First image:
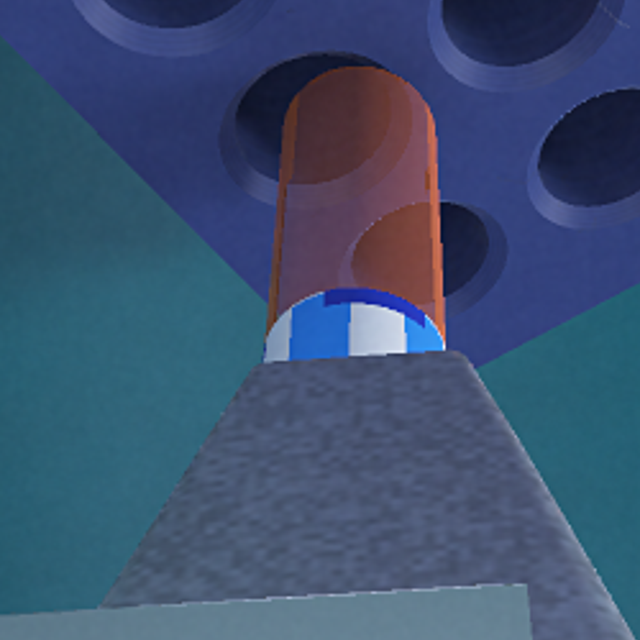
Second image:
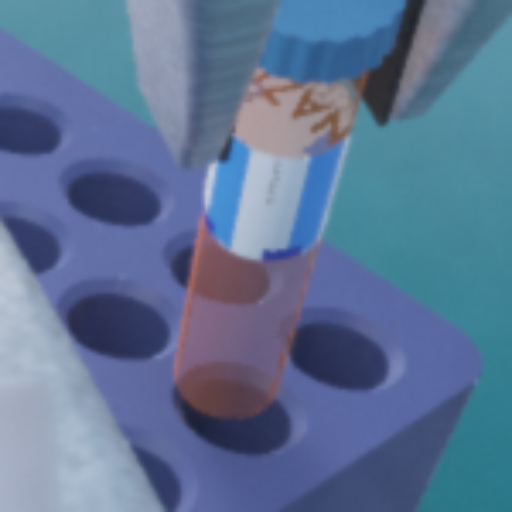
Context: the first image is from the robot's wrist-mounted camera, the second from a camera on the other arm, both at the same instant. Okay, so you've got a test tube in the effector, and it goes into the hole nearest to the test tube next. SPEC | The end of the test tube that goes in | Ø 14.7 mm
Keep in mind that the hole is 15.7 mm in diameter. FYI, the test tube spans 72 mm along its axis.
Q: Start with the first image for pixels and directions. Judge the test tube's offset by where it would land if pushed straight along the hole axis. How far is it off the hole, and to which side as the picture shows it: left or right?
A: 4.0 mm to the right
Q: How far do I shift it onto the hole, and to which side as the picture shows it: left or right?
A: 4.0 mm to the left
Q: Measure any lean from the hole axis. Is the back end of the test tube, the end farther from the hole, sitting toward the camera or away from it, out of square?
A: Toward the camera
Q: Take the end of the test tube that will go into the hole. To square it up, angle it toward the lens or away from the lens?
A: Toward the lens
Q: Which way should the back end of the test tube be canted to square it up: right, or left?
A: It should be canted right.
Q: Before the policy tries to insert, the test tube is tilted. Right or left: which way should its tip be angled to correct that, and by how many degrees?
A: Left, 9.7 degrees
